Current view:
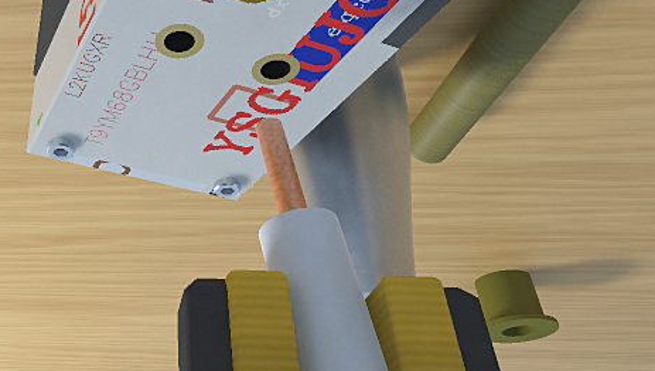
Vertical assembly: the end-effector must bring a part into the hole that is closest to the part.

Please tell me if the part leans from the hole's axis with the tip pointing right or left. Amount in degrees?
left, 7.0°

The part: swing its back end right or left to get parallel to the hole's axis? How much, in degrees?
left, 7.0°

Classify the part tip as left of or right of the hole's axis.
left

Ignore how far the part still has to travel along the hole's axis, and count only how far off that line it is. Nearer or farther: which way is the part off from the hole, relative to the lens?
Nearer

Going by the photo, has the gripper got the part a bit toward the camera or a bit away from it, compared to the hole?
A bit toward the camera, 0.8 mm.

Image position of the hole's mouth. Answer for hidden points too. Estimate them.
(275, 69)

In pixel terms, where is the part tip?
(267, 122)

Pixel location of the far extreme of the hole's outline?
(276, 78)

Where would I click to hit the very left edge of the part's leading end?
(258, 125)

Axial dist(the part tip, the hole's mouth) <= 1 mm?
no

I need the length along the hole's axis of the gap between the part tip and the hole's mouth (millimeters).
10.9 mm

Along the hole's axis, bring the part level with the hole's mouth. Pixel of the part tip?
(260, 68)

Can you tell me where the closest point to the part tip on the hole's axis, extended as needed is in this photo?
(283, 123)

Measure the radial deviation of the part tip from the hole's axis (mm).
2.4 mm
